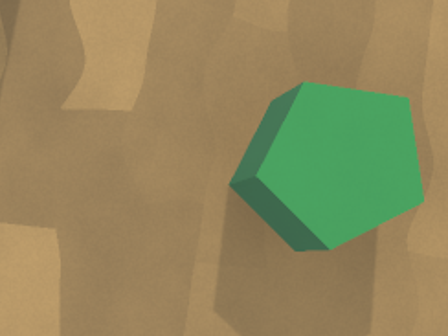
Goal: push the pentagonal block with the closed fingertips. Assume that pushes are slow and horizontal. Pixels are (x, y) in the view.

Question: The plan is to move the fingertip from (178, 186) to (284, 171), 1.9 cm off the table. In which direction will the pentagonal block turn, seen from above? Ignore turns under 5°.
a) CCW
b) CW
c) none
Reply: c
